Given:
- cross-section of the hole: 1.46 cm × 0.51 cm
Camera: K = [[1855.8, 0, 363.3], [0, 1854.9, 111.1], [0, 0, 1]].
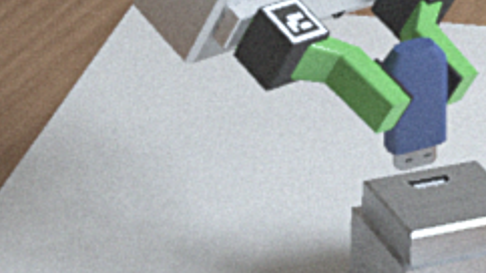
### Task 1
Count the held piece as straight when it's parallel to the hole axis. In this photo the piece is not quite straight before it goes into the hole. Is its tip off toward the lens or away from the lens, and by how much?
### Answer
Away from the lens, 13°
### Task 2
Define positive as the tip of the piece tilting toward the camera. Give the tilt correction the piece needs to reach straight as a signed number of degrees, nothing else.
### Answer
13
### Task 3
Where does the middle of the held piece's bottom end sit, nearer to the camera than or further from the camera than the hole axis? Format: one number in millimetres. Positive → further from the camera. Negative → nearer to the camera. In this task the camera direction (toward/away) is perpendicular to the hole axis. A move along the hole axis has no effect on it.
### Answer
-17
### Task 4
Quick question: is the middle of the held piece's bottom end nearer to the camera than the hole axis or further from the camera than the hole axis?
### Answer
Nearer
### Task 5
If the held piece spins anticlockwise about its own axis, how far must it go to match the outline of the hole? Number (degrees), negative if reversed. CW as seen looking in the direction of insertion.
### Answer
3
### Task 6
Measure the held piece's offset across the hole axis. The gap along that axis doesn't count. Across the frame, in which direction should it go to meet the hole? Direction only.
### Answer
right
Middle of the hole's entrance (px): (429, 181)
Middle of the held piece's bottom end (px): (415, 163)
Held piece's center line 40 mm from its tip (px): (414, 64)
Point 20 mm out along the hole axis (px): (431, 127)
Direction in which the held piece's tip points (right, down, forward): [0.03, 0.77, 0.63]
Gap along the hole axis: 15 mm
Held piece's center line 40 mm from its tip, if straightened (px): (420, 49)
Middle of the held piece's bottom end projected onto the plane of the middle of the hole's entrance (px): (414, 205)
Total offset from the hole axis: 17 mm
